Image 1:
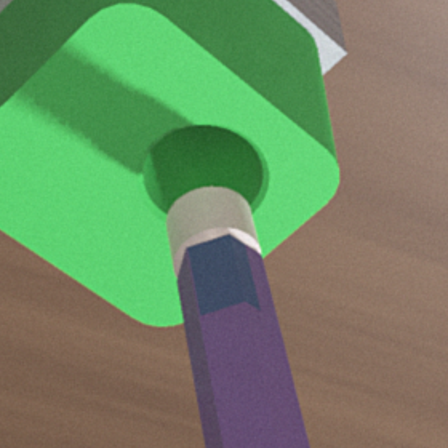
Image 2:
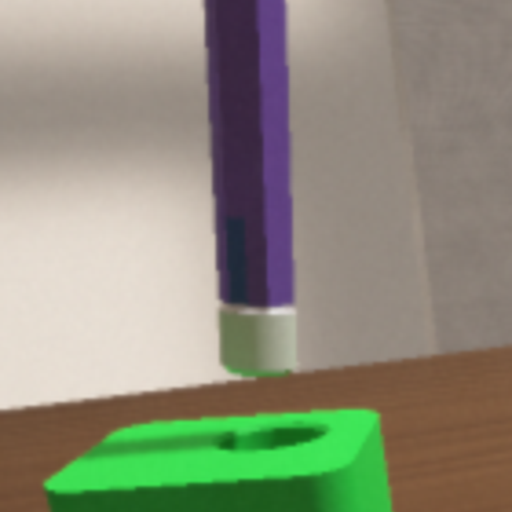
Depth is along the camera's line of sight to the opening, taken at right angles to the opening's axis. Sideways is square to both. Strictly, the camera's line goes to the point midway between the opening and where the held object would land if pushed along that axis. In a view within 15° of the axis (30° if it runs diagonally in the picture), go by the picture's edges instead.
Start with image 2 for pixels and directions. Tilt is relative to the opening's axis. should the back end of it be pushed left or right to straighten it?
left
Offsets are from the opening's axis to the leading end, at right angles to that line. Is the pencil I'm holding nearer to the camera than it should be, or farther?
It's farther than it should be.
